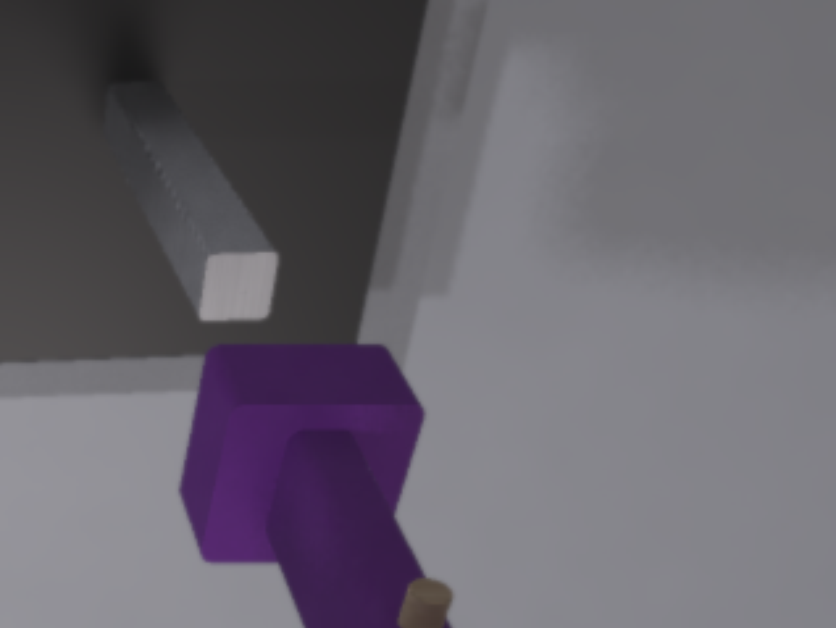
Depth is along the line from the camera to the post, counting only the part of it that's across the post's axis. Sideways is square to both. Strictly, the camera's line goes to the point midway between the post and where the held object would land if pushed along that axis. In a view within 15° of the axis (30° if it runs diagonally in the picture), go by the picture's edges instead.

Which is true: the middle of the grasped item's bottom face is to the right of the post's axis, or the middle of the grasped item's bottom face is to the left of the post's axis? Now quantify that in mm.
3 mm left
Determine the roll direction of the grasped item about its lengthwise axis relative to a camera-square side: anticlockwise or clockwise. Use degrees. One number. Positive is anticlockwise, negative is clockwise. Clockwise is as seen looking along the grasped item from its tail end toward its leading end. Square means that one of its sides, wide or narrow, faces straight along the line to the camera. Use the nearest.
-31
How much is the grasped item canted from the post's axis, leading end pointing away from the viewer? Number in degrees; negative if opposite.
-2
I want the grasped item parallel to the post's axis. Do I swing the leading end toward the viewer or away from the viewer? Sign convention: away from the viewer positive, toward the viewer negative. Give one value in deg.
2
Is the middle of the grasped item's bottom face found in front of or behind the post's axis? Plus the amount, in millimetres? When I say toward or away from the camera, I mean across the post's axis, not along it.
2 mm in front
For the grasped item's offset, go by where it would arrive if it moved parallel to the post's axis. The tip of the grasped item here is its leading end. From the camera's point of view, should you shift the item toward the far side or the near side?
The far side
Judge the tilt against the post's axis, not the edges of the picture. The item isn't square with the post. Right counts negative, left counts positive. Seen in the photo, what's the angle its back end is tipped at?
3°
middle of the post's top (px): x=238, y=286
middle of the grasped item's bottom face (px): x=280, y=422
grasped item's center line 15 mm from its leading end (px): x=328, y=529
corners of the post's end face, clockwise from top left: x=207, y=254, x=279, y=252, x=267, y=318, x=198, y=320
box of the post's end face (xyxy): [198, 252, 279, 320]
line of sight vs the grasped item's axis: 35°
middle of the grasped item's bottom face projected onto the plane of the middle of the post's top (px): x=204, y=287
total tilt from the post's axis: 3°
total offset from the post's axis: 3 mm
